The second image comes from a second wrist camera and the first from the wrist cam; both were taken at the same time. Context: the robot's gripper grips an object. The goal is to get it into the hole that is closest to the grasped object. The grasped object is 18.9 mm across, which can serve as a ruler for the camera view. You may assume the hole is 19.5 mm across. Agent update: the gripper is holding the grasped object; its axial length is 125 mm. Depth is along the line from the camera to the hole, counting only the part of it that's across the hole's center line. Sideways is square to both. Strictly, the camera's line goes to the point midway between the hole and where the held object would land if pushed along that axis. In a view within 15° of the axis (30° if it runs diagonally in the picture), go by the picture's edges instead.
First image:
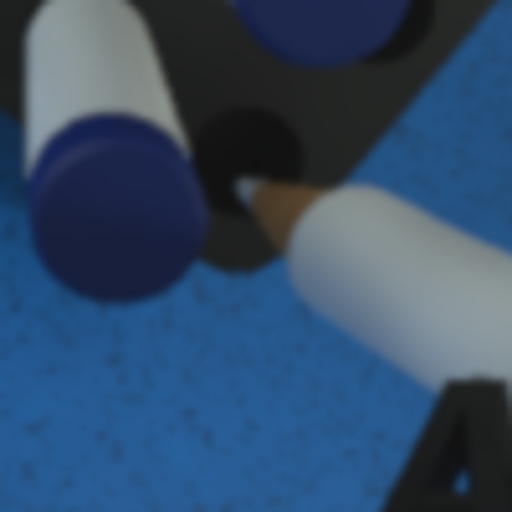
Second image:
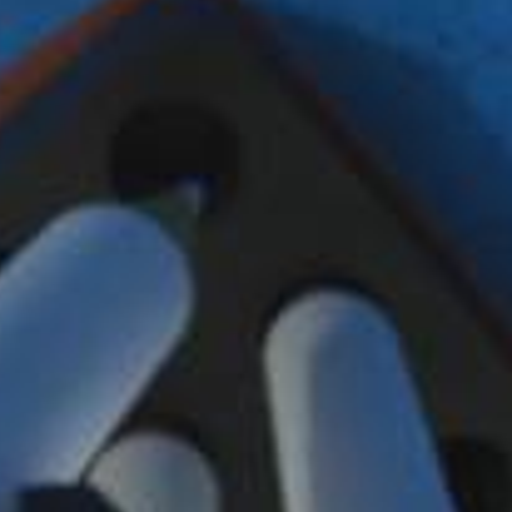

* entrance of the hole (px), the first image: [246, 163]
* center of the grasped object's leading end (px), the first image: [242, 185]
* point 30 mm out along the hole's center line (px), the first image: [272, 220]
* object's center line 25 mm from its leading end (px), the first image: [309, 227]
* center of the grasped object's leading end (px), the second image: [194, 191]
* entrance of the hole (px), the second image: [175, 163]
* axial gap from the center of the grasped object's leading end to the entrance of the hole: 12.1 mm
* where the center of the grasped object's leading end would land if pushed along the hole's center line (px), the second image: [191, 165]
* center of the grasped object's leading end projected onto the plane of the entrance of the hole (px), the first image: [232, 164]
